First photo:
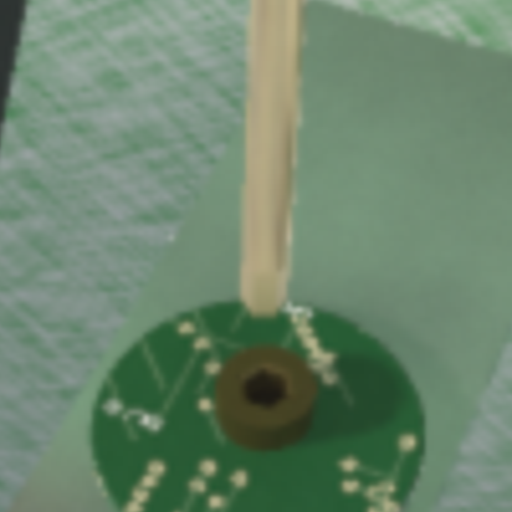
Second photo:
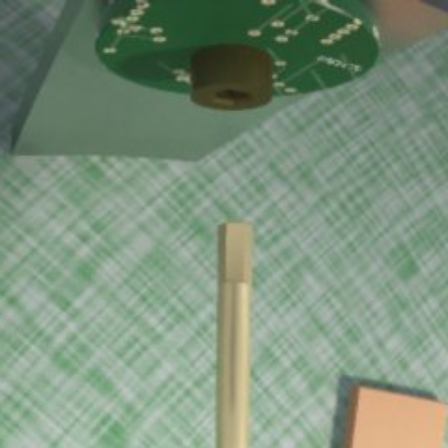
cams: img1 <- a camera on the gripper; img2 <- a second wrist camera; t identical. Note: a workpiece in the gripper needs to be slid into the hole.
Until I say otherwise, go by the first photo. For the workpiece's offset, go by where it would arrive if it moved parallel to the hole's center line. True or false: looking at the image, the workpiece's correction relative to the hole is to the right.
True
